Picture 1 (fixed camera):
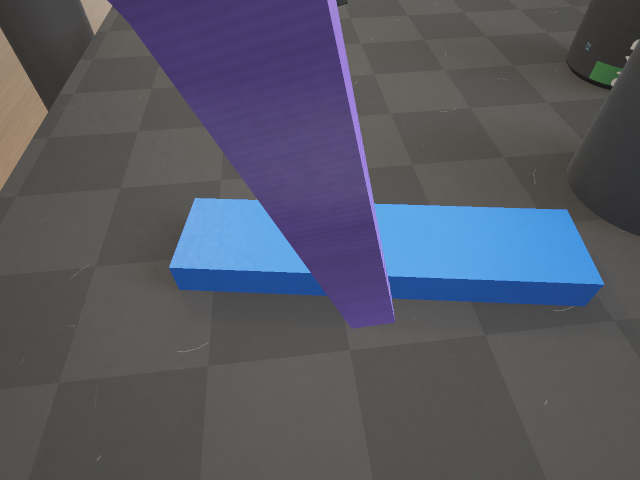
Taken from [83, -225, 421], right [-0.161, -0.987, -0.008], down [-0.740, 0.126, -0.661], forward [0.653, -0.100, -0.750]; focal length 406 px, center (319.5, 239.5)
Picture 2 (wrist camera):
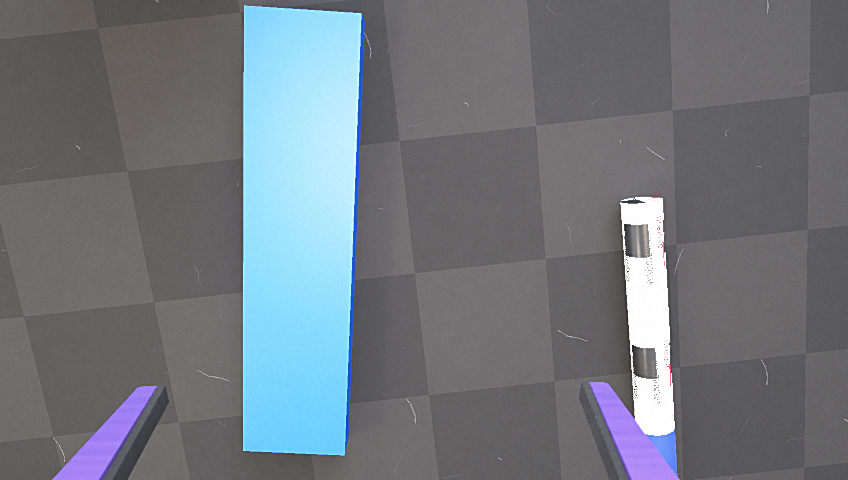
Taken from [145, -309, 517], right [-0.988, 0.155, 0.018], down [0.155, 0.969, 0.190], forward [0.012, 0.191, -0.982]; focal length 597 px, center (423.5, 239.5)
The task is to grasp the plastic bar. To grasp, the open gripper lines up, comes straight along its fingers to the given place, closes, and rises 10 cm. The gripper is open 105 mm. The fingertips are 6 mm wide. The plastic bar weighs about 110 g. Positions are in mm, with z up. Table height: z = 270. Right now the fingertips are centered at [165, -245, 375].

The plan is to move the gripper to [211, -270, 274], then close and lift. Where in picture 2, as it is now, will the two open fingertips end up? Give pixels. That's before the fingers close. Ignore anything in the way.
[143, 245] and [397, 244]

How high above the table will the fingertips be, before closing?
4 mm

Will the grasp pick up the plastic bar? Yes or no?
Yes
